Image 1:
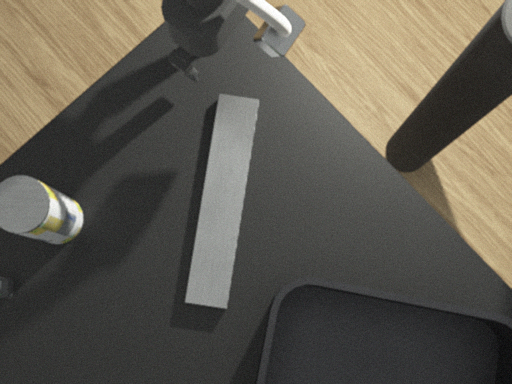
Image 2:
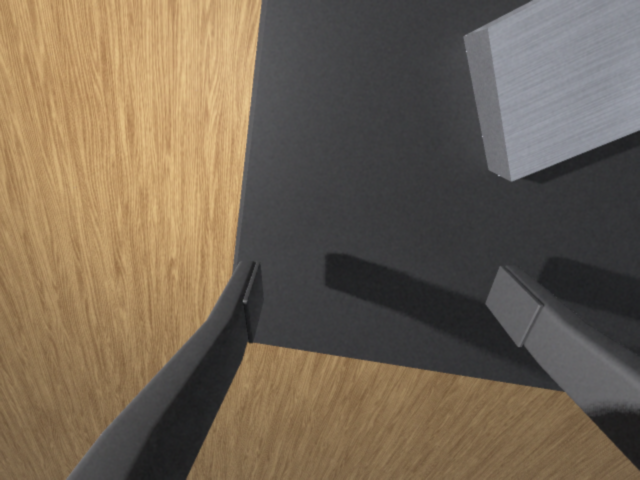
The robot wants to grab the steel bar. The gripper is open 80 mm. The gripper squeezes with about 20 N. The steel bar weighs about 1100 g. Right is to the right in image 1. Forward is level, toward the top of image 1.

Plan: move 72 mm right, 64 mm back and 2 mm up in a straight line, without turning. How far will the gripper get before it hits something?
All the way
